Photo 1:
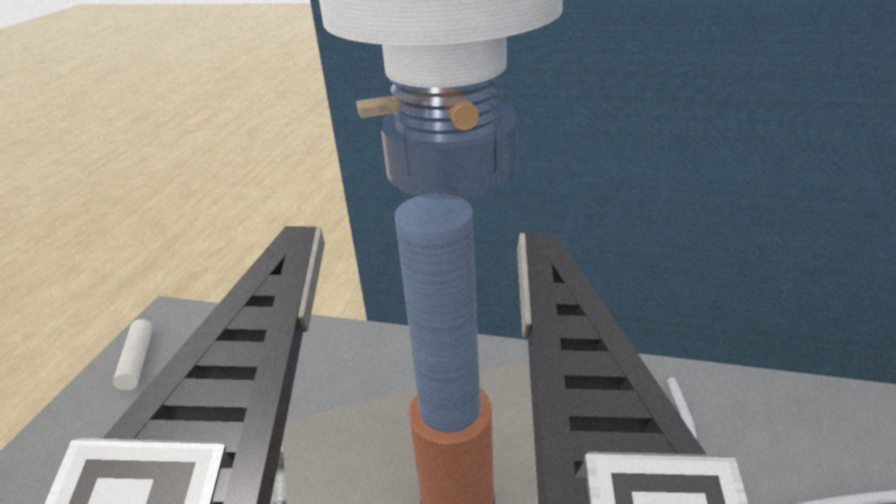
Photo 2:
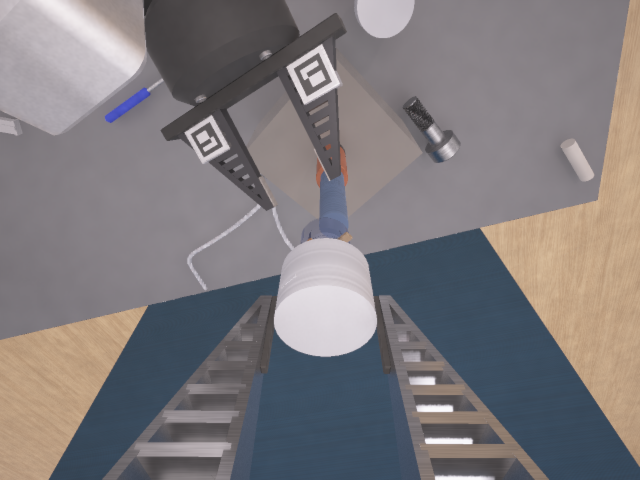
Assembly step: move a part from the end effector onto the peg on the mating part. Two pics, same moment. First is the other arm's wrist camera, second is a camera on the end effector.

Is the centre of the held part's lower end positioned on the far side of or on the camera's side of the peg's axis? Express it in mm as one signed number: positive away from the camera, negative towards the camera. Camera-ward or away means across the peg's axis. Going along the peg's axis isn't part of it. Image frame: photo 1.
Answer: -2
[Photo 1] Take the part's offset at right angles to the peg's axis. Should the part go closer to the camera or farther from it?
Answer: Farther
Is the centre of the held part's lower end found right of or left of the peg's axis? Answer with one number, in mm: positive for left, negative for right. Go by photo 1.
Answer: -4
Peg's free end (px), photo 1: (433, 212)
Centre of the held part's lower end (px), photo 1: (452, 167)
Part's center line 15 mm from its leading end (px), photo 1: (447, 93)
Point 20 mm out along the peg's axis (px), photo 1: (425, 121)
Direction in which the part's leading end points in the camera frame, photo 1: [0.05, 0.83, 0.56]
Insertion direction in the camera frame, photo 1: [0.05, 0.83, 0.56]
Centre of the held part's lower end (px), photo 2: (325, 238)
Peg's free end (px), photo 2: (333, 225)
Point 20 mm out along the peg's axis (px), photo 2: (334, 247)
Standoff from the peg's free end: 11 mm
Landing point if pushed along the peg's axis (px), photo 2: (325, 227)
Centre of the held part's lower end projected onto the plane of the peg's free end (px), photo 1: (454, 215)
